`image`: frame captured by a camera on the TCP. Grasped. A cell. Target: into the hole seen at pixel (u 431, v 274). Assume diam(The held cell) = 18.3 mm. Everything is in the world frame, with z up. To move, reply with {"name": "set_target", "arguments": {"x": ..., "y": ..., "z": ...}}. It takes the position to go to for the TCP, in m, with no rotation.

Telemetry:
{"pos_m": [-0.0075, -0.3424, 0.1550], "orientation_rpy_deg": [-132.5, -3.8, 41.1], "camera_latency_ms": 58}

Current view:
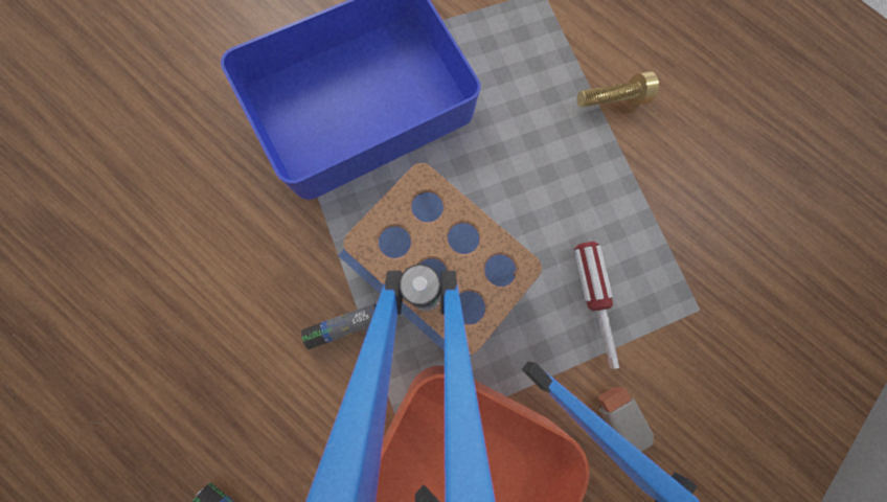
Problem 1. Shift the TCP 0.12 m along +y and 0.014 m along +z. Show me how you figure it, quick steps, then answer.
Now at [-0.0075, -0.3424, 0.1550]
Move by [0.0000, 0.1200, 0.0140]
x: -0.0075 + 0.0000 = -0.0075
y: -0.3424 + 0.1200 = -0.2224
z: 0.1550 + 0.0140 = 0.1690
=> {"name": "set_target", "arguments": {"x": -0.0075, "y": -0.2224, "z": 0.1690}}
